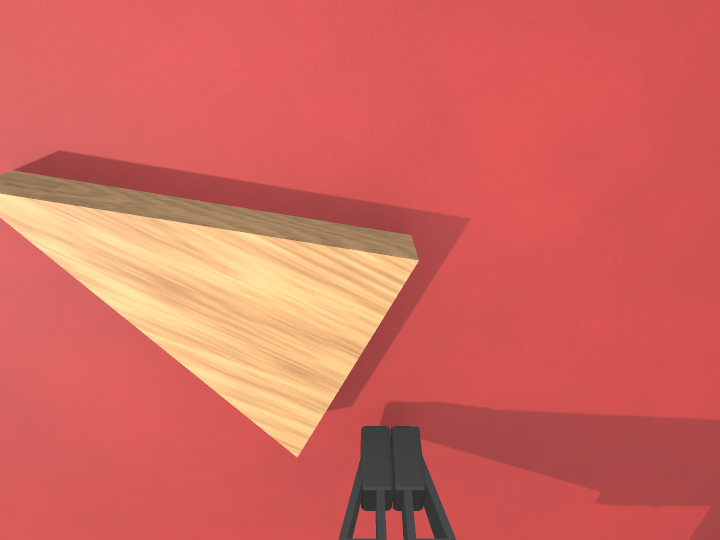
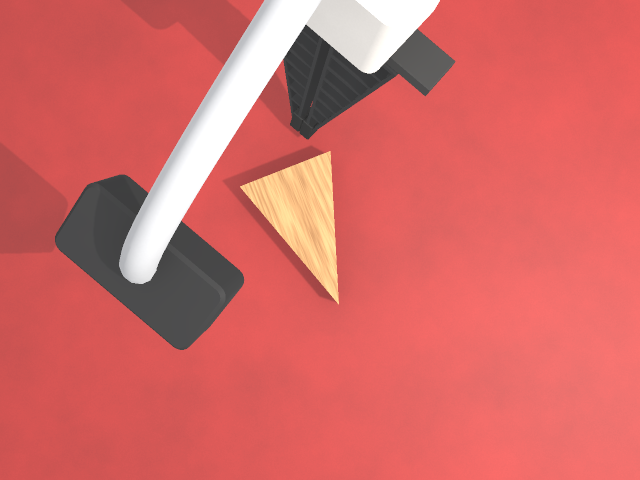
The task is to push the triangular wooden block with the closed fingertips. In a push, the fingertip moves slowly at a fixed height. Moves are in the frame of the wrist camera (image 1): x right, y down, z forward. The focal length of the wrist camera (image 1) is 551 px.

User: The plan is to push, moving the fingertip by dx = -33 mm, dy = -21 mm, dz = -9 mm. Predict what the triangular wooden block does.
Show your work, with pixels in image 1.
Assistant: The push goes from (389, 437) to (256, 361).
In image 1, it goes mostly left.
The center of mass is at (242, 296).
The push's line passes below the center of mass.
Pushing left, below the center of mass, turns it clockwise.
Answer: It slides, and turns clockwise by about 20° (seen from above).
